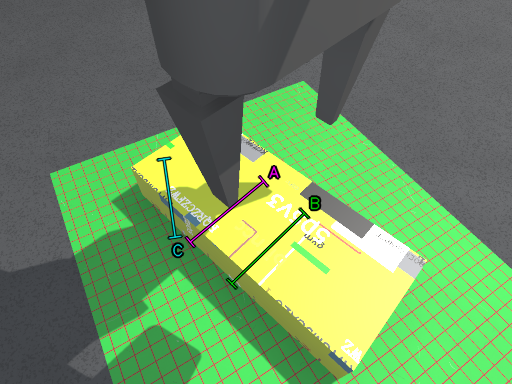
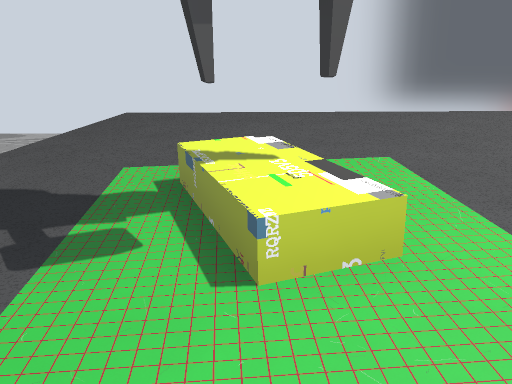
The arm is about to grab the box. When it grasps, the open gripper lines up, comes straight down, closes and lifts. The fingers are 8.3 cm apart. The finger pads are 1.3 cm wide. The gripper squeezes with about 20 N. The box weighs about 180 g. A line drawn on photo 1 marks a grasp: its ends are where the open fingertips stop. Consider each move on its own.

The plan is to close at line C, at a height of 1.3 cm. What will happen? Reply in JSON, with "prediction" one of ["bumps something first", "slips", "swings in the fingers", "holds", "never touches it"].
{"prediction": "slips"}

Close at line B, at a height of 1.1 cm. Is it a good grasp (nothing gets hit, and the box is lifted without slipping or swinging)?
No
